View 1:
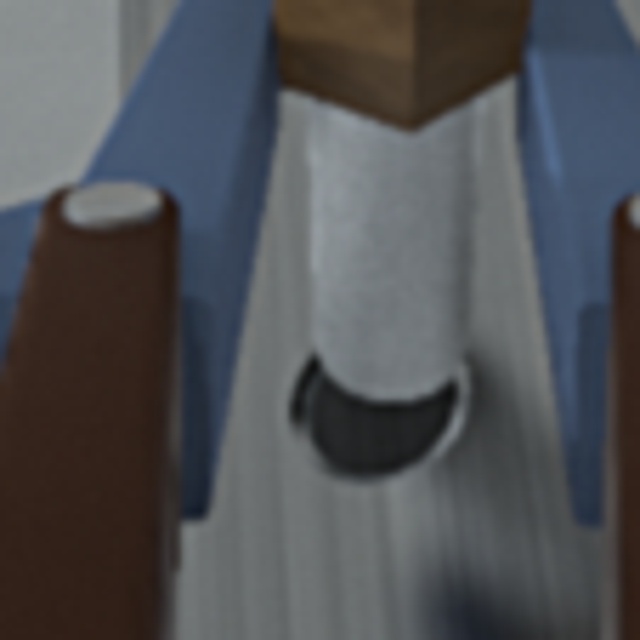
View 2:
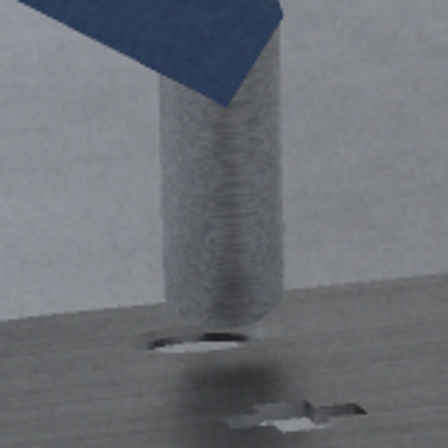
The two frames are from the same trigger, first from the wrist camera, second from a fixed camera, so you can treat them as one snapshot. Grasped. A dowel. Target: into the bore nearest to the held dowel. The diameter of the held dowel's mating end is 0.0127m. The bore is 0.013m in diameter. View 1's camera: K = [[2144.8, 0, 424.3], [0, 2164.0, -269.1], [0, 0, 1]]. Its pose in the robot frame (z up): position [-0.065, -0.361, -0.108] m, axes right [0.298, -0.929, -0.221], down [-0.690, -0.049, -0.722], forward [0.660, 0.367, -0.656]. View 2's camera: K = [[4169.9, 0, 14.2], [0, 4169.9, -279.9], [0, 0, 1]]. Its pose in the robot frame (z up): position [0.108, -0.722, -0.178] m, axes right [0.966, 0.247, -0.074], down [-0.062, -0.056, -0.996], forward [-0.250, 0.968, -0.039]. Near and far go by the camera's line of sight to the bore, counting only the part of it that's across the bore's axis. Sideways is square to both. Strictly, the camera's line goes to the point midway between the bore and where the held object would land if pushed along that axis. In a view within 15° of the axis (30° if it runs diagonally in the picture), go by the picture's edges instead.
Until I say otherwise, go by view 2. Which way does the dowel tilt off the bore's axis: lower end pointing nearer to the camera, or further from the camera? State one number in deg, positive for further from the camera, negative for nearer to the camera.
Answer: 14

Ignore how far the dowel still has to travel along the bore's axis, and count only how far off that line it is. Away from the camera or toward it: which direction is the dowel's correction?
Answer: Away from the camera.

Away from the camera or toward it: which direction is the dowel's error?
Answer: Toward the camera.

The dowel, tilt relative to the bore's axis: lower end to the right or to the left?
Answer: left

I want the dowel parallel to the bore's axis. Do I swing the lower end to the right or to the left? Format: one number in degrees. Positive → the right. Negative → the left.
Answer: 3

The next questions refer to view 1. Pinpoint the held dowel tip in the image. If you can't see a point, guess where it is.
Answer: (392, 344)

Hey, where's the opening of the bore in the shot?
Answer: (378, 397)

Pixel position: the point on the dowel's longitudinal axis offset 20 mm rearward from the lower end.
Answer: (394, 193)

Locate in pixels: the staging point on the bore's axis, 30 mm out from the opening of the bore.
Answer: (282, 181)

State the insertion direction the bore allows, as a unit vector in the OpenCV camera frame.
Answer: [0.22, 0.72, 0.66]

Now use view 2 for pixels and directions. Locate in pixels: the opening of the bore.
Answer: (198, 337)

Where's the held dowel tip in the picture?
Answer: (224, 310)

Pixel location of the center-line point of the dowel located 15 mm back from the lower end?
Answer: (221, 177)

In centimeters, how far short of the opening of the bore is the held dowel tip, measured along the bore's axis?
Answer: 0.3 cm

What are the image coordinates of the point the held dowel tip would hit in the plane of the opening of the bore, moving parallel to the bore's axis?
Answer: (226, 338)

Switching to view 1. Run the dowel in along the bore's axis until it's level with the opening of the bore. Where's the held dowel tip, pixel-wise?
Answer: (400, 364)
